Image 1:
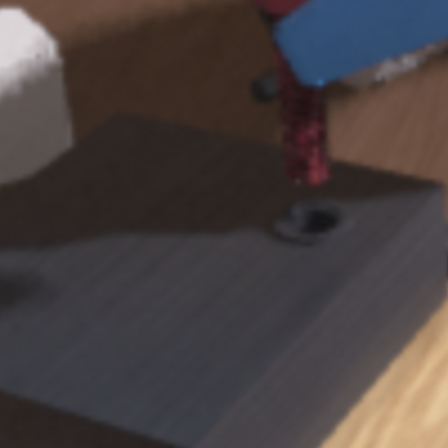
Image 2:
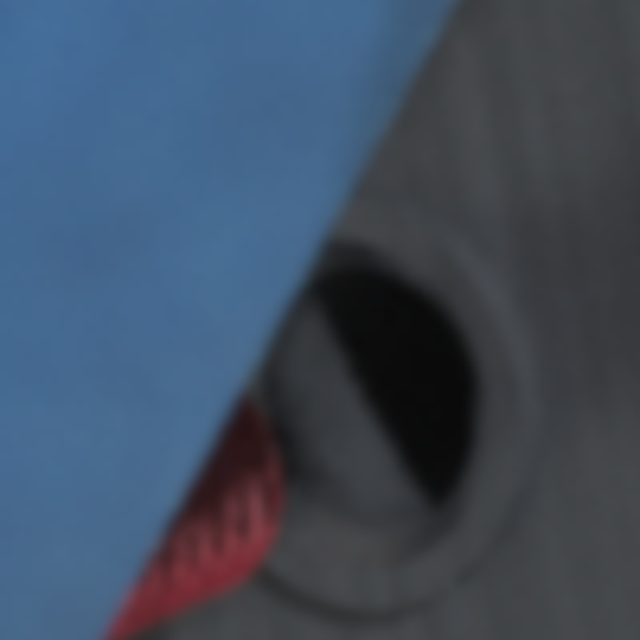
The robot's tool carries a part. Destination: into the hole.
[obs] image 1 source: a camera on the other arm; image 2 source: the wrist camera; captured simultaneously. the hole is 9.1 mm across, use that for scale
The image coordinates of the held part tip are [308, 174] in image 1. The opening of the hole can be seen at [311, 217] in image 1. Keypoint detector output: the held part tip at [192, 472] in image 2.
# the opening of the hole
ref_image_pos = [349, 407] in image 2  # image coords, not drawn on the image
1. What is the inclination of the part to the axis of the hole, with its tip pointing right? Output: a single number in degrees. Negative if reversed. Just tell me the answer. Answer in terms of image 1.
0
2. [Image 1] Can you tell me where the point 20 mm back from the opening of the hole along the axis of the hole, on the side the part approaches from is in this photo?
[303, 117]
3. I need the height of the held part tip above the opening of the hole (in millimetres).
9
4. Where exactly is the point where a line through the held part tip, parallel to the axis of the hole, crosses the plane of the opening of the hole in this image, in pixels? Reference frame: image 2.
[350, 404]
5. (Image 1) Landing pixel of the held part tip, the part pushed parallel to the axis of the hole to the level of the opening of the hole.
[312, 217]
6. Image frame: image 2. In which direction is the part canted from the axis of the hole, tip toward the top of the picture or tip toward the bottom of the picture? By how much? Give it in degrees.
0°
